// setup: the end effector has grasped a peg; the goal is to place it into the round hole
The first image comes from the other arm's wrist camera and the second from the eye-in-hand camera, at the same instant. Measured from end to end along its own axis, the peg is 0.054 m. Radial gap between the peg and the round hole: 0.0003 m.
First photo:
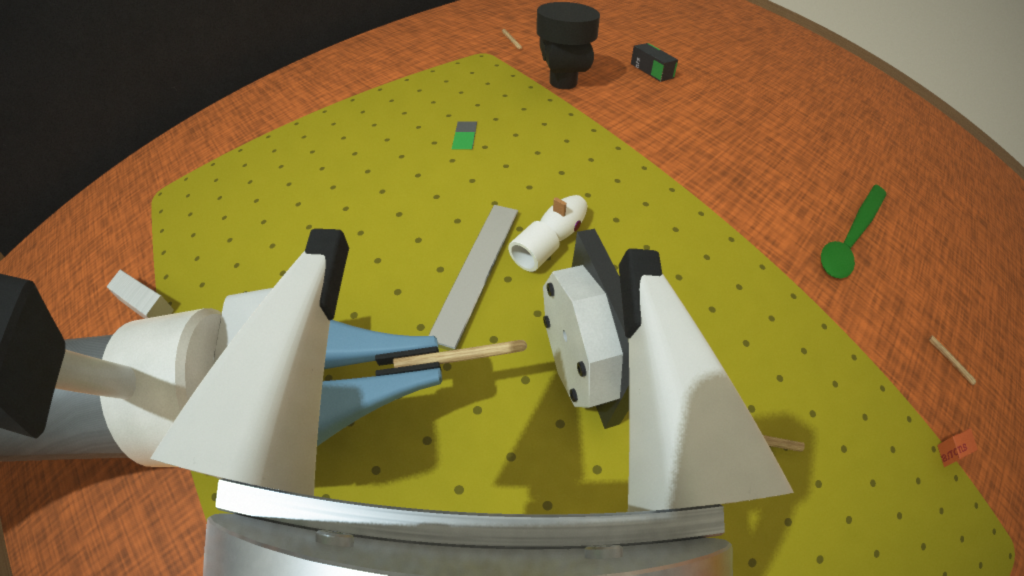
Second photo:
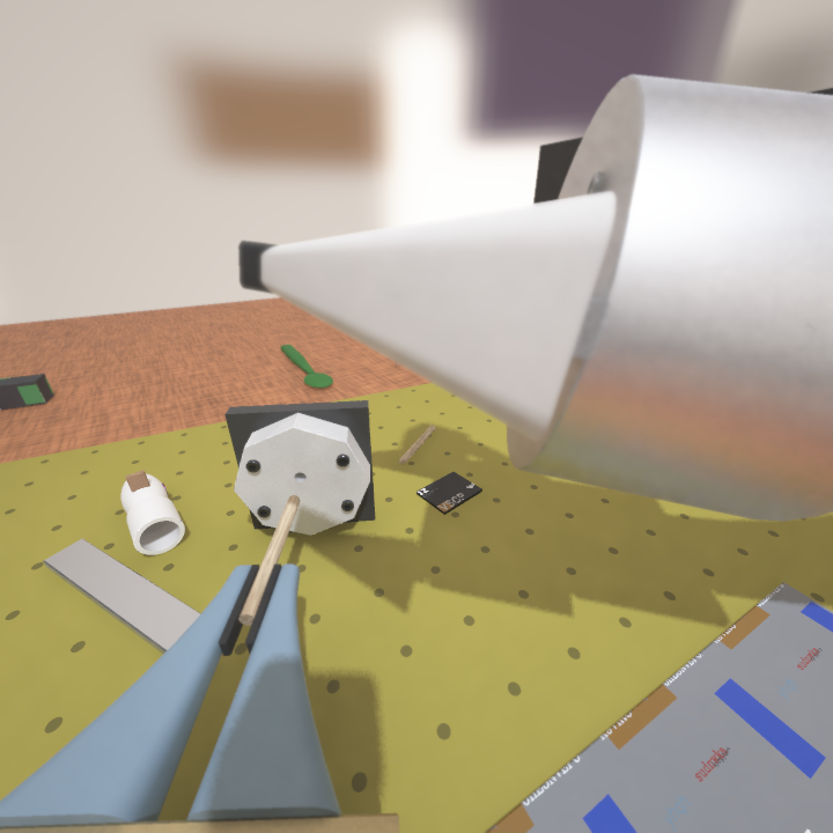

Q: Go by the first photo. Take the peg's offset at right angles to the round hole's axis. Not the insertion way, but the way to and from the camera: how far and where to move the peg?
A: 2.3 mm farther from the camera

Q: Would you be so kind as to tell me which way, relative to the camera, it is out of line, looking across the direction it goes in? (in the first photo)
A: Toward the camera

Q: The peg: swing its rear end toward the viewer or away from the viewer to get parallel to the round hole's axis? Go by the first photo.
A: toward

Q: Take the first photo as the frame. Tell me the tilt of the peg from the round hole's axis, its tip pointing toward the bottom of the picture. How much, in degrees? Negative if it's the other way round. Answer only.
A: 4

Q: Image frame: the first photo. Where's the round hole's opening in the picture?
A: [565, 336]

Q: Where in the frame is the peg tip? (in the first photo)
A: [526, 344]

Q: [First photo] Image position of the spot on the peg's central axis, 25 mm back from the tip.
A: [465, 354]

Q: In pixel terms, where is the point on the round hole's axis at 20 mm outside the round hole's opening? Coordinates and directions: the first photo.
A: [519, 347]

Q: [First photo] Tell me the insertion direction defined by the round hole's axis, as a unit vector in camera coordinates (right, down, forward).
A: [0.97, -0.21, 0.16]

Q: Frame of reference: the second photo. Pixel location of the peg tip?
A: [295, 497]

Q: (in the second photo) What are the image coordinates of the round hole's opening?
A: [300, 477]

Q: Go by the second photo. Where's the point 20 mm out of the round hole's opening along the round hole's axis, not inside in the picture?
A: [292, 506]

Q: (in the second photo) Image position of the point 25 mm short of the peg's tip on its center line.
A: [277, 542]

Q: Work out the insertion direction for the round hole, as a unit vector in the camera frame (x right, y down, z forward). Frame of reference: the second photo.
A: [-0.11, -0.45, 0.88]

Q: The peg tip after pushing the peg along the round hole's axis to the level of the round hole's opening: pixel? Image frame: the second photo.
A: [301, 473]

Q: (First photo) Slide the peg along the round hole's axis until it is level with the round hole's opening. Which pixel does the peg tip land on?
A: [566, 335]

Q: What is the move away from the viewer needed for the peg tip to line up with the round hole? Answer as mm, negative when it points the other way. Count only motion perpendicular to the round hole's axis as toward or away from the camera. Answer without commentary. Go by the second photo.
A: 2.3

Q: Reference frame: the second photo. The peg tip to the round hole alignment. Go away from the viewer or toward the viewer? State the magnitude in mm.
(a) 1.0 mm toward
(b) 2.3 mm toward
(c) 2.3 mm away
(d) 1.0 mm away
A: c

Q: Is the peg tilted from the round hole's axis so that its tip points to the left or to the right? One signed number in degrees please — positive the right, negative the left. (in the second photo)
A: 4

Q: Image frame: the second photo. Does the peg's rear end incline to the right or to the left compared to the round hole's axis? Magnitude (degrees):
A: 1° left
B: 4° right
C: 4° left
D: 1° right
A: C
